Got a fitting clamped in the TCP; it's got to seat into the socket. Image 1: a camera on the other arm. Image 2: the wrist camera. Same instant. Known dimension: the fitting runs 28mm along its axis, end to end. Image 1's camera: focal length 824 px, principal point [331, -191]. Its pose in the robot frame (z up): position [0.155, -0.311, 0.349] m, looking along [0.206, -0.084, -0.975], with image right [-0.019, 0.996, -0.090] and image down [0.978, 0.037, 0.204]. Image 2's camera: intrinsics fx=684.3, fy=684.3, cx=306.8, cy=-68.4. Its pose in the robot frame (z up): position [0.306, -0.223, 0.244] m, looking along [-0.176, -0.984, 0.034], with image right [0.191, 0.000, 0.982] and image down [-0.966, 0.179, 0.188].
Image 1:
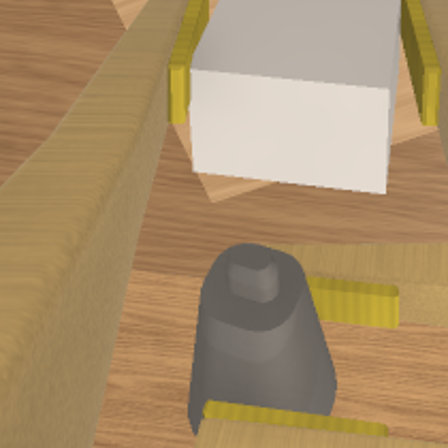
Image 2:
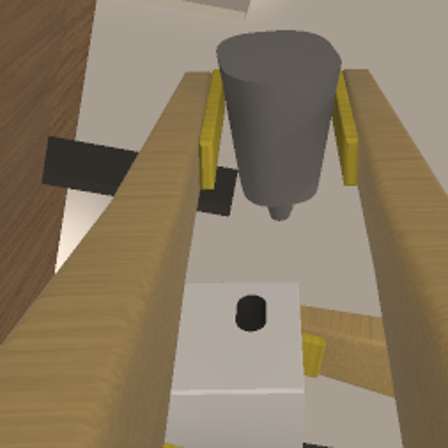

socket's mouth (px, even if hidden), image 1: [269, 133]
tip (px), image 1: [250, 257]
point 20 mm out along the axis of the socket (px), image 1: [273, 245]
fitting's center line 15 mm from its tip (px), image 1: [257, 332]
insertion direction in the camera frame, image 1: [0.00, -0.93, -0.36]
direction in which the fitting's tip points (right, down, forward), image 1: [-0.03, -0.92, -0.38]
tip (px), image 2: [278, 210]
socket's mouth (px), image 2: [251, 312]
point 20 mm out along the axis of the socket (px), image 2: [253, 206]
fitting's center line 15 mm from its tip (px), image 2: [278, 129]
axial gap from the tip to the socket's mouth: 18 mm
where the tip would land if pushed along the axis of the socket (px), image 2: [275, 303]
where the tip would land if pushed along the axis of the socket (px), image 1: [246, 154]
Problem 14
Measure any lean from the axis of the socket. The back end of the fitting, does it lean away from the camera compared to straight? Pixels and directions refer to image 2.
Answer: No
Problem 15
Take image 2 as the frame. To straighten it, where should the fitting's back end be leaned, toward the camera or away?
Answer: It should be leaned away from the camera.
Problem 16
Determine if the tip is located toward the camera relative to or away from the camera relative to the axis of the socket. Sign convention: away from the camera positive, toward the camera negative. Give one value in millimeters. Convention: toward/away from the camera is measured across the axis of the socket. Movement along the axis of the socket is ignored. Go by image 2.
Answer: 2
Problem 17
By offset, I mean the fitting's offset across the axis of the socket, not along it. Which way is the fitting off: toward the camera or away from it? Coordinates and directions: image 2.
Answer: Away from the camera, 2 mm.
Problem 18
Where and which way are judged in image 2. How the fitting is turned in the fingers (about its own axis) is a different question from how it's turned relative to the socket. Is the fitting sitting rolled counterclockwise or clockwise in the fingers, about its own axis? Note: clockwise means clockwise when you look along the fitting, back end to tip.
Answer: counterclockwise
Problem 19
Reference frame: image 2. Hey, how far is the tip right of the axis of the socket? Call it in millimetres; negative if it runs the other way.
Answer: 4
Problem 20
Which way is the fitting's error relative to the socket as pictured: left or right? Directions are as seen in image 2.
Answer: Right
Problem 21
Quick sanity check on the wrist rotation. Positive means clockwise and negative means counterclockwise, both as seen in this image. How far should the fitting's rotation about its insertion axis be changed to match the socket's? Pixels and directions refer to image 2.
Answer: 11°
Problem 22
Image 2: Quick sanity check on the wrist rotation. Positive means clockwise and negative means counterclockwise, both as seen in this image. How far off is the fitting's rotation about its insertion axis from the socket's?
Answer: -11°
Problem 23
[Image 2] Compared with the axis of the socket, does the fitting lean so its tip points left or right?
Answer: right
